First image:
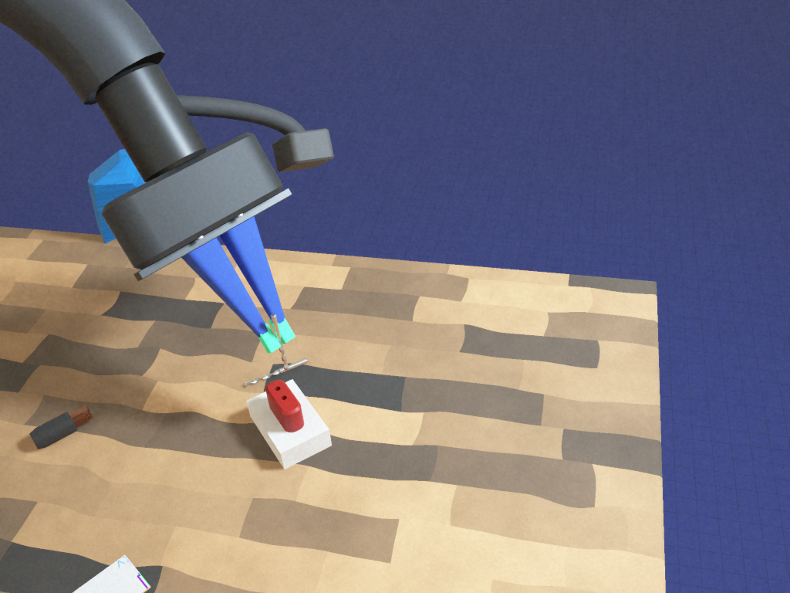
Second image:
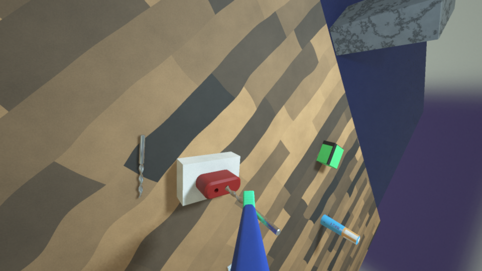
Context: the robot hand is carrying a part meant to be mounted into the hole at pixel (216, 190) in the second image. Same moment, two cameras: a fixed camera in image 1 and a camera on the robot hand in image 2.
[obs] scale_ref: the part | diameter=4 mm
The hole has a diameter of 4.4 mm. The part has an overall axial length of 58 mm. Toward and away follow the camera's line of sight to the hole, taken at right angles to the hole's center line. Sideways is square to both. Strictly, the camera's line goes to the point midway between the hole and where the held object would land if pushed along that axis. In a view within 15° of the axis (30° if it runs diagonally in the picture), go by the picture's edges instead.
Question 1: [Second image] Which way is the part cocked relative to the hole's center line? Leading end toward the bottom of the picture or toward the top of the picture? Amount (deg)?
0.8° up

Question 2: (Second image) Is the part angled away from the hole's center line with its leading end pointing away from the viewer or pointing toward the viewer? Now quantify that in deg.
1.5° toward
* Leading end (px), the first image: [286, 369]
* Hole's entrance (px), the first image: [277, 388]
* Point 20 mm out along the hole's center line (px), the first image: [273, 370]
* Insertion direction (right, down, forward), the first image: [0.07, 0.75, 0.65]
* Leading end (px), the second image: [226, 187]
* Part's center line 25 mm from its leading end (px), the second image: [244, 203]
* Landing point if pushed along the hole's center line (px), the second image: [217, 180]
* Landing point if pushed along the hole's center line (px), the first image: [289, 383]

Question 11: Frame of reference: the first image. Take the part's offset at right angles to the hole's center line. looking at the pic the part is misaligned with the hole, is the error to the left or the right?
to the right
